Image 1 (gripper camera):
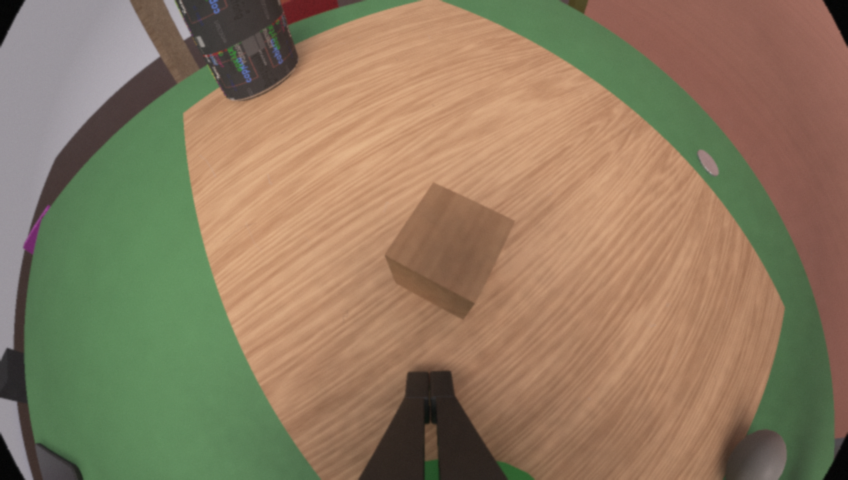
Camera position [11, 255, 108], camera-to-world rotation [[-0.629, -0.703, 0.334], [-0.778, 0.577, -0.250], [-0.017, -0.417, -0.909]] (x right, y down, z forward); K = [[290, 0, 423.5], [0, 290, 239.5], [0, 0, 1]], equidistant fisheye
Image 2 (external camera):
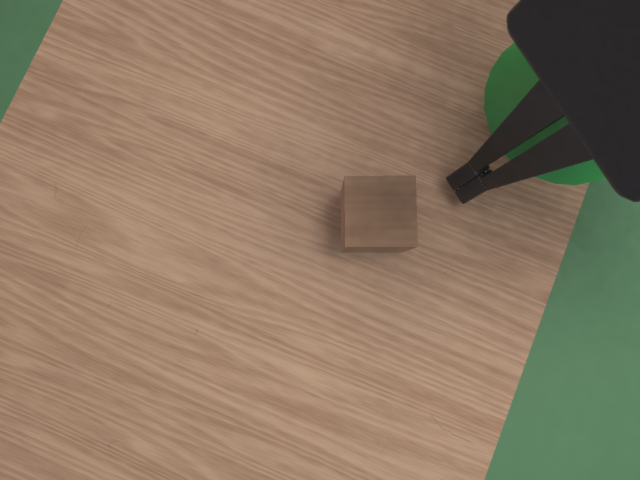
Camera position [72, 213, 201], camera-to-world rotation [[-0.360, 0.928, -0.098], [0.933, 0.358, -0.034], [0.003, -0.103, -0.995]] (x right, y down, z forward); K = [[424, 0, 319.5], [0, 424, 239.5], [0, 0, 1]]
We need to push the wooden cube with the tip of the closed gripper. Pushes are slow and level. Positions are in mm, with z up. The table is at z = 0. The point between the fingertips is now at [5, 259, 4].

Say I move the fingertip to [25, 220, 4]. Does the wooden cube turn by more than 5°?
Yes.

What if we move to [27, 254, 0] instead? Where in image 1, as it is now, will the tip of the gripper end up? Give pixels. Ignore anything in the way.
[402, 328]

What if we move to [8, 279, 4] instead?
[381, 411]

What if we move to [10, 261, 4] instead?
[417, 377]

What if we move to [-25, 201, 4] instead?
[594, 334]

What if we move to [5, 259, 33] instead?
[429, 391]
